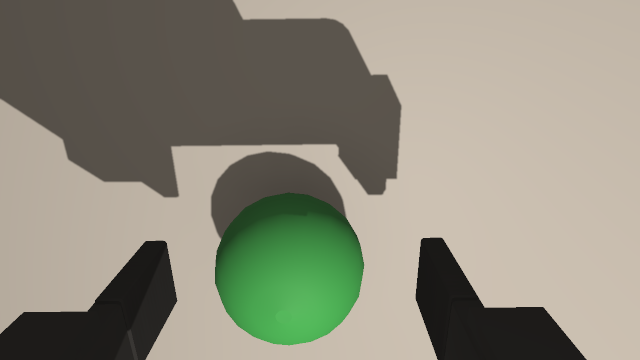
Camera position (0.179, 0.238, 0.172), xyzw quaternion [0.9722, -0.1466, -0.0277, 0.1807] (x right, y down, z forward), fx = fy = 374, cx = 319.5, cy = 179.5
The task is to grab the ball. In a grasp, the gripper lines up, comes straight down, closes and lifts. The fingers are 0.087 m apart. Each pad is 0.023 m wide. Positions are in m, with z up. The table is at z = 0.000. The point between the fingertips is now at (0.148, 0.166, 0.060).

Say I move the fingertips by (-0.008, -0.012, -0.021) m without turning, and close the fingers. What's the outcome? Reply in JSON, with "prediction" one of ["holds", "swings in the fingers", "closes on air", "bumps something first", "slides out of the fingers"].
{"prediction": "holds"}

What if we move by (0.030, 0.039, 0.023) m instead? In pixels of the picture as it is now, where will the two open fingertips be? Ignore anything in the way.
(181, 173) and (526, 169)

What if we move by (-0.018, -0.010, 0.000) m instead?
(139, 305) and (374, 302)

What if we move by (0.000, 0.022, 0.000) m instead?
(144, 219) and (404, 216)
